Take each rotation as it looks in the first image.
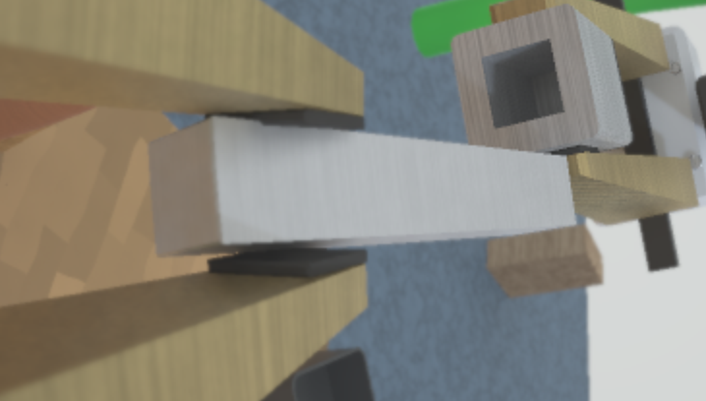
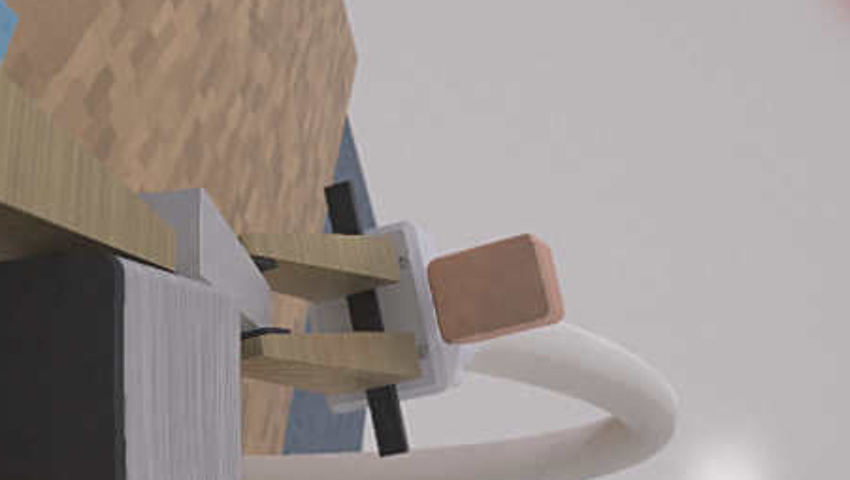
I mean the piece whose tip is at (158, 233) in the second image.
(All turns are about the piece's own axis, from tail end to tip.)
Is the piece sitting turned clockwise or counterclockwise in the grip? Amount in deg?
Counterclockwise, 10°

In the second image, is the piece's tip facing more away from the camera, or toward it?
Toward
